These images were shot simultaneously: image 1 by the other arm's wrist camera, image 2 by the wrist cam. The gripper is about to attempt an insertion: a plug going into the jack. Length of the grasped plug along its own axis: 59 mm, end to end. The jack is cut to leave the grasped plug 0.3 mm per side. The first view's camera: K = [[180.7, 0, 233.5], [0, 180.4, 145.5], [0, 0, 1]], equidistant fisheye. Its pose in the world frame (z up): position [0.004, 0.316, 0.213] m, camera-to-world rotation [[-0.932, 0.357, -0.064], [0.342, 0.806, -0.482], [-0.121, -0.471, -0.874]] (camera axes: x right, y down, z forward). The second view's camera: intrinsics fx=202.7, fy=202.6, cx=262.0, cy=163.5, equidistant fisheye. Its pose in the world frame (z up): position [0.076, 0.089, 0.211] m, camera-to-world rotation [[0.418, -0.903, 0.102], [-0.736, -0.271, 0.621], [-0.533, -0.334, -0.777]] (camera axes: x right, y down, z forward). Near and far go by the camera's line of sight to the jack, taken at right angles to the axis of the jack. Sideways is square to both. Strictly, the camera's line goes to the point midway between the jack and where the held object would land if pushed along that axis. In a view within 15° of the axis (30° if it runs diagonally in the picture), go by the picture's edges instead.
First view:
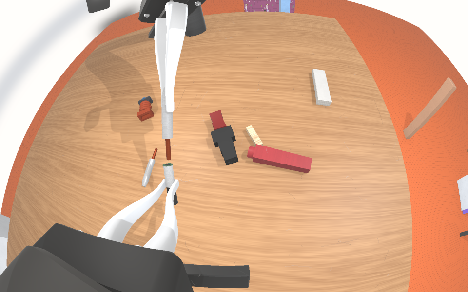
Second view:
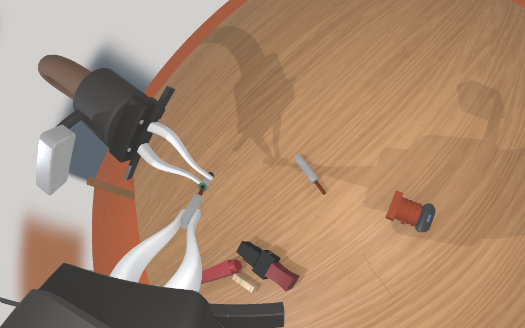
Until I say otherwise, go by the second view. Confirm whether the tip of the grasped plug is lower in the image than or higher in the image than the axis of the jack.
lower
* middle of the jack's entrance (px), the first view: (167, 164)
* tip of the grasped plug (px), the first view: (168, 159)
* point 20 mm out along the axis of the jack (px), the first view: (165, 140)
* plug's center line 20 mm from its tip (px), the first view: (167, 135)
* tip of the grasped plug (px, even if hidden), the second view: (202, 190)
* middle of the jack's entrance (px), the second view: (202, 187)
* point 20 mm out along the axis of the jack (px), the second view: (197, 195)
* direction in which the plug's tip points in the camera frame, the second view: [-0.05, -0.30, 0.95]
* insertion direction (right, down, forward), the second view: [-0.03, -0.26, 0.97]
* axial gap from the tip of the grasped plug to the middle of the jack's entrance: 4 mm
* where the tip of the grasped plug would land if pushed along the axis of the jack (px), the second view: (203, 188)
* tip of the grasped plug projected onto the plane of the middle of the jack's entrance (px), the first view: (169, 164)
